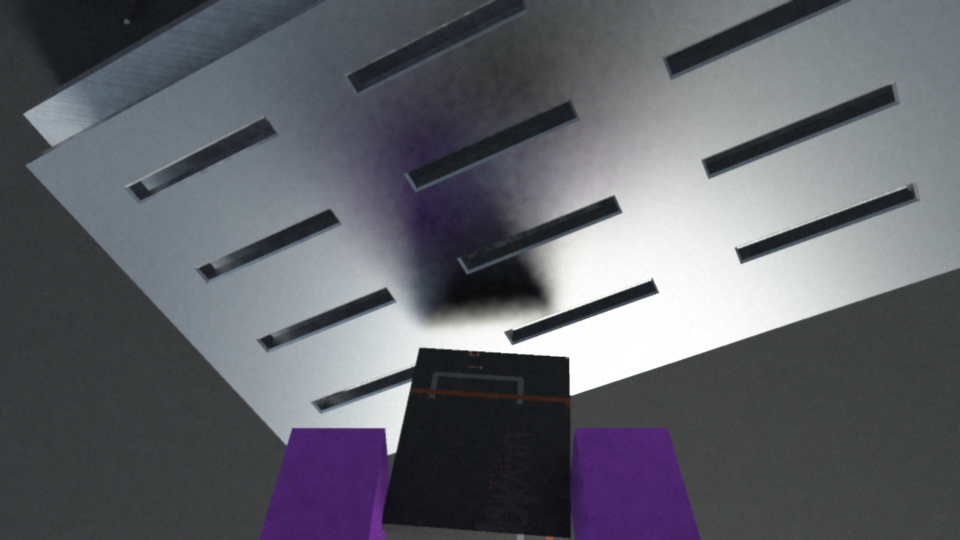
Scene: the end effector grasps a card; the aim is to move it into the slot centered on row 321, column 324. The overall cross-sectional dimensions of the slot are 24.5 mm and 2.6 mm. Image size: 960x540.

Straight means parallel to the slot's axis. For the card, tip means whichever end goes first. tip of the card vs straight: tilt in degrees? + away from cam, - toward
-4°

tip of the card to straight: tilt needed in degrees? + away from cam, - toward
+4°

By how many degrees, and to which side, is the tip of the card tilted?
2° to the right

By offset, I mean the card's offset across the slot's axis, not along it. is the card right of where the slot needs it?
yes

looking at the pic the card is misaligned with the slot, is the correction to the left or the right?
to the left

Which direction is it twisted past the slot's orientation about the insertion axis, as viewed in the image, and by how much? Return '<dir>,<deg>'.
clockwise,27

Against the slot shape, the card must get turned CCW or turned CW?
CCW
